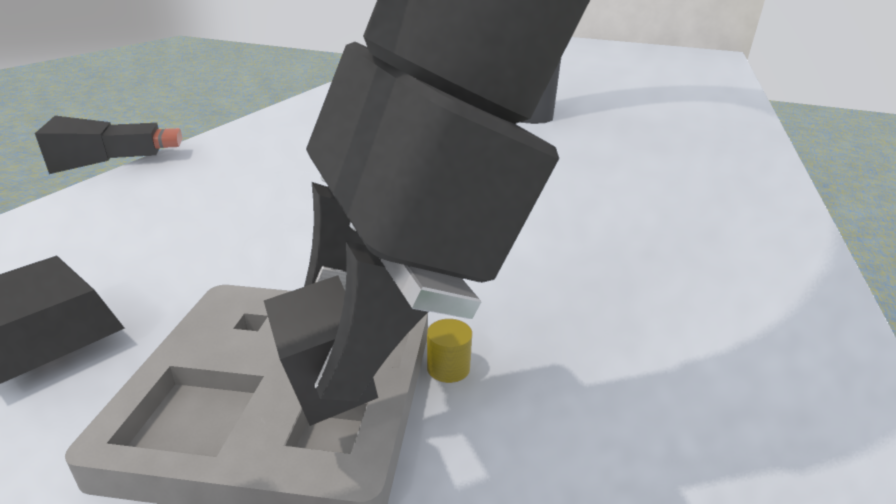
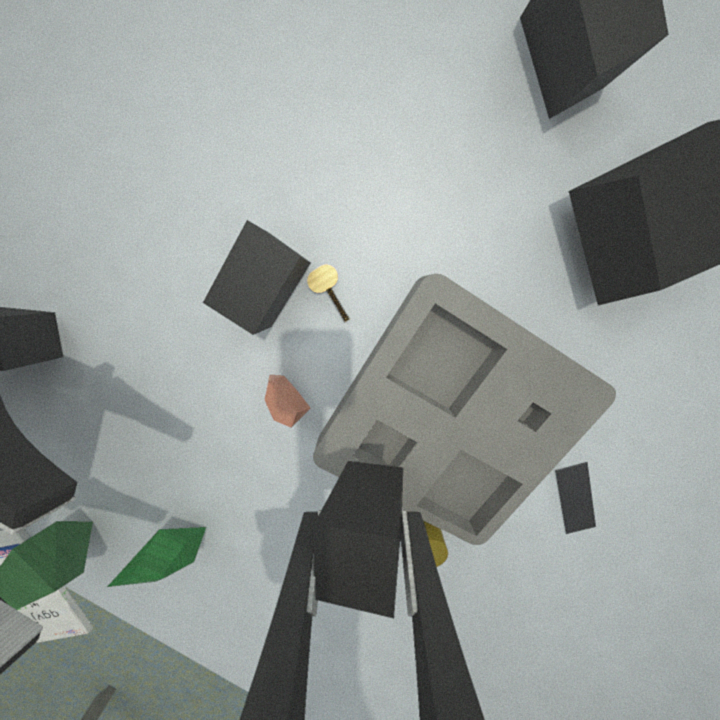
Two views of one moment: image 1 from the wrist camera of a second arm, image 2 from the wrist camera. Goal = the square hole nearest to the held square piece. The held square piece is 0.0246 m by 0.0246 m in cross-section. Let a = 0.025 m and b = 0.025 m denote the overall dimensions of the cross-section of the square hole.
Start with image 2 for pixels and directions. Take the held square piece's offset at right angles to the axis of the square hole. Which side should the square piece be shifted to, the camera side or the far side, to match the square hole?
The camera side, 2.3 mm.
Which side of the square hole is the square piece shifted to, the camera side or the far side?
The far side, 2.3 mm.
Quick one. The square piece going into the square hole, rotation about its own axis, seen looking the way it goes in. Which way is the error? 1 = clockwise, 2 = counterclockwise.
2
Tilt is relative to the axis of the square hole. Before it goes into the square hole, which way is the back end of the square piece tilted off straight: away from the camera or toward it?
The back end is tilted 11° toward the camera.
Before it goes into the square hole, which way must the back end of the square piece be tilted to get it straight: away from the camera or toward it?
The back end must be tilted 11° away from the camera.
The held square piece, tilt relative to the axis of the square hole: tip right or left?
Right
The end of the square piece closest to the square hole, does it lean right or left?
It leans right.
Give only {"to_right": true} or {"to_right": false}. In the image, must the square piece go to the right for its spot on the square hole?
{"to_right": true}
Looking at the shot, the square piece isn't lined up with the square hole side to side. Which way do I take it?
Right
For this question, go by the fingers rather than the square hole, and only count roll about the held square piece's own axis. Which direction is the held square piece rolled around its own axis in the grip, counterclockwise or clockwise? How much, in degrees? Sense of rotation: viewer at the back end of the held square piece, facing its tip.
Clockwise, 1°
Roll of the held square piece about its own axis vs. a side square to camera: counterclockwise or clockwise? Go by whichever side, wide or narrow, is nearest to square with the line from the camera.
Counterclockwise
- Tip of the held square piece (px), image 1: x=334, y=383
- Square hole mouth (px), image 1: x=327, y=423
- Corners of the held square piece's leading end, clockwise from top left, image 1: x=293, y=369, x=357, y=345, x=378, y=397, x=309, y=426
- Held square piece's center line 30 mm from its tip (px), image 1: x=317, y=333
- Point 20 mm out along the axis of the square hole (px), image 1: x=323, y=385
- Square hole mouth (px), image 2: x=384, y=449
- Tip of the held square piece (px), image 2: x=374, y=490
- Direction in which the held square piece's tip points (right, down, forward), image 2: [0.20, -0.07, 0.98]
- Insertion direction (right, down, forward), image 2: [0.00, -0.25, 0.97]
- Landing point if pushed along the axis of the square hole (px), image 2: x=372, y=454
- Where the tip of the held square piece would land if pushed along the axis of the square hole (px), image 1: x=339, y=433
